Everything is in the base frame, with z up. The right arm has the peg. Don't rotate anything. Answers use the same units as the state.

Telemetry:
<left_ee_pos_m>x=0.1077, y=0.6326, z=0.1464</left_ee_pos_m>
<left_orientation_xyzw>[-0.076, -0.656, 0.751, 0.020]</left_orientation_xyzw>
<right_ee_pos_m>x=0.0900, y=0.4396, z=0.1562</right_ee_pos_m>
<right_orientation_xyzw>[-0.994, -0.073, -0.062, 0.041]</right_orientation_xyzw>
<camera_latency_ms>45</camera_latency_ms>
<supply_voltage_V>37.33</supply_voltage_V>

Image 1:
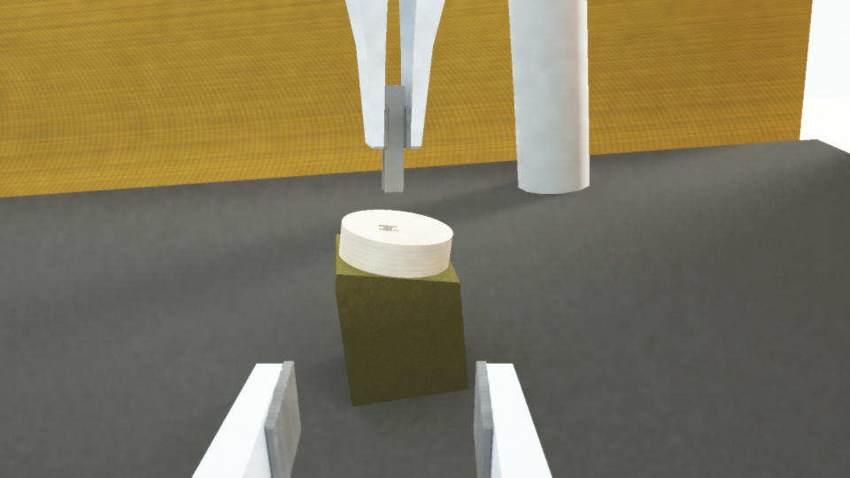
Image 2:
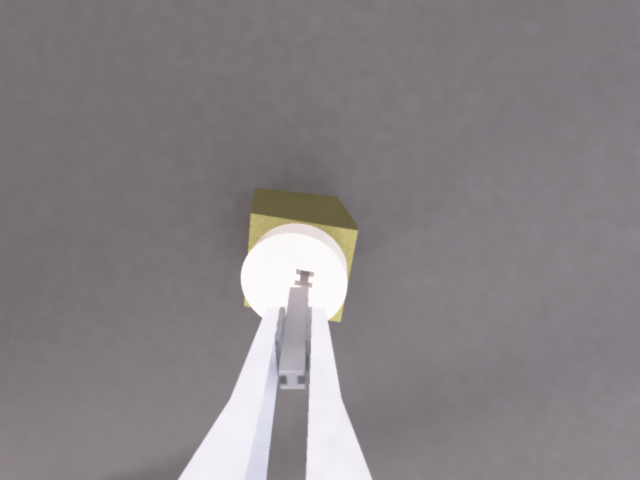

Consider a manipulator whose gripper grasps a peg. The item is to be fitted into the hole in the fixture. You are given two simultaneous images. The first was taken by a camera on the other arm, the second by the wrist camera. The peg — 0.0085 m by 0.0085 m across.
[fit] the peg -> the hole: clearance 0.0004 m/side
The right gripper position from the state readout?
x=0.0900, y=0.4396, z=0.1562

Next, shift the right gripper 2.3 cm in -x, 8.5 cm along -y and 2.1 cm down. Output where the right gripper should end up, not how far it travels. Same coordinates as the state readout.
x=0.0670, y=0.3546, z=0.1352
